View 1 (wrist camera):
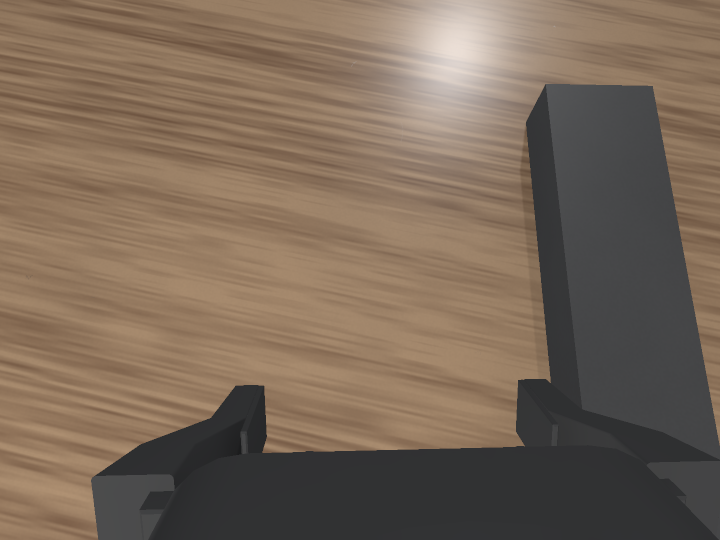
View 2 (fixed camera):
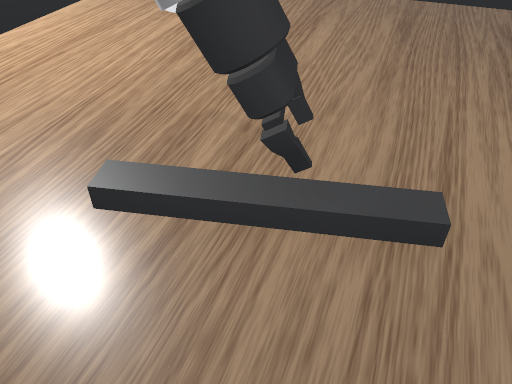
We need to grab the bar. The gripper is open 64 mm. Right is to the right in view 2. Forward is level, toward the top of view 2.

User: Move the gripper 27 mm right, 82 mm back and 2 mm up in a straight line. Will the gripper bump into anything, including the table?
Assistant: Yes
